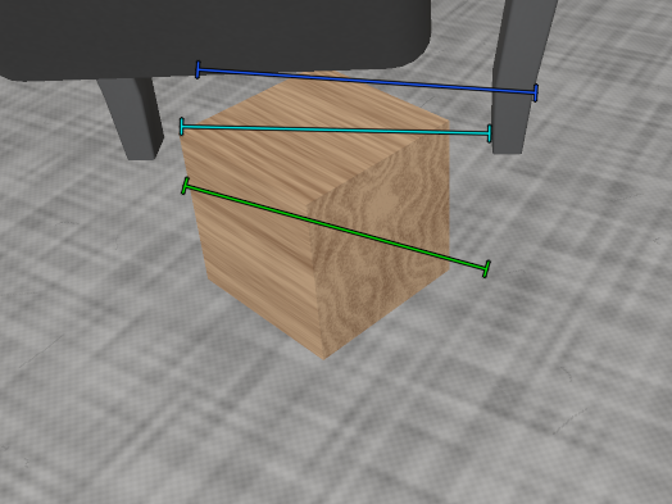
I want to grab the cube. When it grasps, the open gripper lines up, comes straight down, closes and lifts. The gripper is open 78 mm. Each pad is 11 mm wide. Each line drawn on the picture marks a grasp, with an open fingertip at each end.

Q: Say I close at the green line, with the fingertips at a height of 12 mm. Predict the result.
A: It's held firmly, and lifts cleanly.
